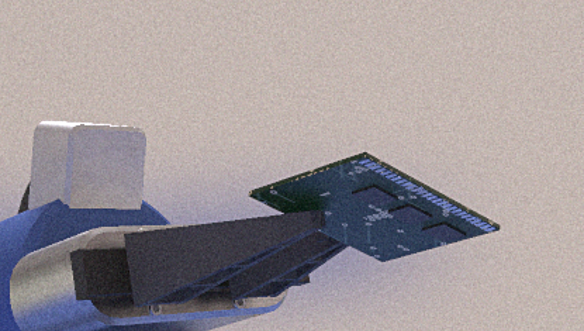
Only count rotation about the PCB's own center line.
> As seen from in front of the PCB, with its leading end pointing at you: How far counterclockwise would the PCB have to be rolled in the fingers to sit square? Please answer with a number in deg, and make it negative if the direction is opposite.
23.0
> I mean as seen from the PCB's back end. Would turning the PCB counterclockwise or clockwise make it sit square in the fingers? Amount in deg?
23.0 degrees clockwise
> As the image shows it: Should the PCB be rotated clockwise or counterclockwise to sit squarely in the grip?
counterclockwise
